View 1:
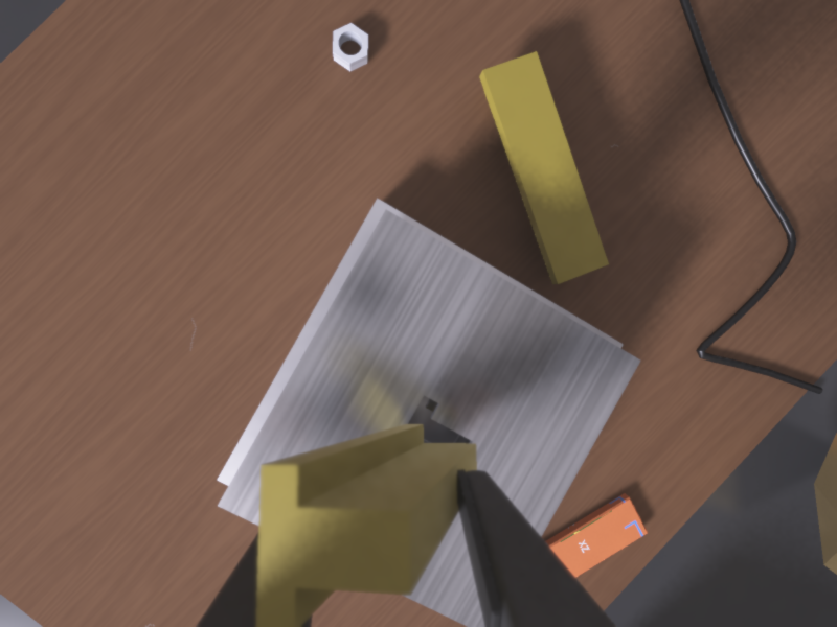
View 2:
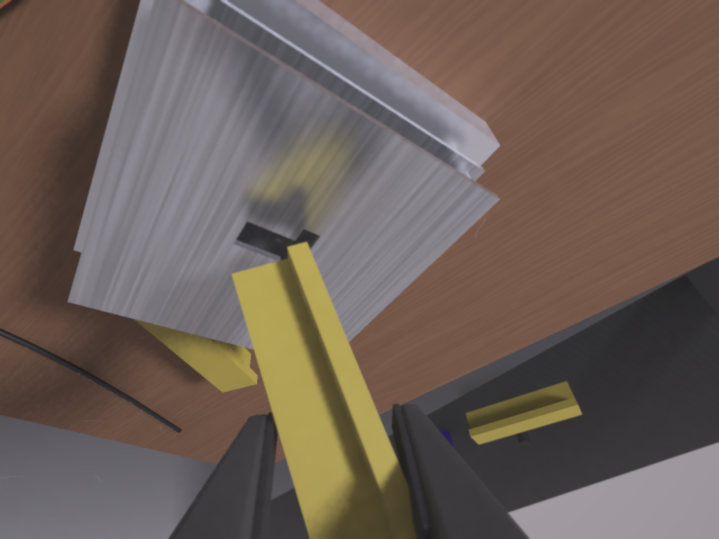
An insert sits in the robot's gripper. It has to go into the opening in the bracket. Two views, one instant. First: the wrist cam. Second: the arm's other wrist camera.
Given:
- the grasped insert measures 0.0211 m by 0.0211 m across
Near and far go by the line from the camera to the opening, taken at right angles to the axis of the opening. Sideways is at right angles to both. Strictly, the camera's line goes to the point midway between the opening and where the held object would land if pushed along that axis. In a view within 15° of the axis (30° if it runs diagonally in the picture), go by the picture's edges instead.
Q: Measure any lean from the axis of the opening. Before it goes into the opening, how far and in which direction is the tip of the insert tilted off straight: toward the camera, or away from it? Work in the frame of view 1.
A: 17.7° away from the camera
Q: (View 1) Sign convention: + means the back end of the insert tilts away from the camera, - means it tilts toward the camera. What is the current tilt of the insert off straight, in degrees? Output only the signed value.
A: -17.7
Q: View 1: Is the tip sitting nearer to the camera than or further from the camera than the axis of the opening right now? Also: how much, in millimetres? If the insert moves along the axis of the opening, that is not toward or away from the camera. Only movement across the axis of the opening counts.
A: further, 2 mm
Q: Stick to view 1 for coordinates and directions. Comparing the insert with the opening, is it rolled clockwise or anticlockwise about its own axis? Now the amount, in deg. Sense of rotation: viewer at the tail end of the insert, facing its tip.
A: anticlockwise, 31.4°
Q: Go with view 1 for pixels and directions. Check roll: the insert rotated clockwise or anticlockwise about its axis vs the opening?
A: anticlockwise
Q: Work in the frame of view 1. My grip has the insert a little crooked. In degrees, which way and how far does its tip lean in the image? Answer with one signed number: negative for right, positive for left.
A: -12.2°
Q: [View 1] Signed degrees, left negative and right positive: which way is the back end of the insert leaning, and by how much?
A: -12.2°
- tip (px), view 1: (440, 460)
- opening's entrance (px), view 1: (436, 440)
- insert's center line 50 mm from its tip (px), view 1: (395, 497)
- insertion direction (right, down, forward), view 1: [-0.11, -0.06, 0.99]
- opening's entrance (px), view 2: (273, 245)
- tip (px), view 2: (271, 273)
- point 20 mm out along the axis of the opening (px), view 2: (269, 295)
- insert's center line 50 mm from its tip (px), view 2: (332, 447)
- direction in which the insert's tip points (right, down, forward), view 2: [-0.38, -0.81, 0.45]
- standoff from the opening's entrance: 14 mm
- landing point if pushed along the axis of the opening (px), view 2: (274, 241)
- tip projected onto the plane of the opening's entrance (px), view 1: (434, 446)
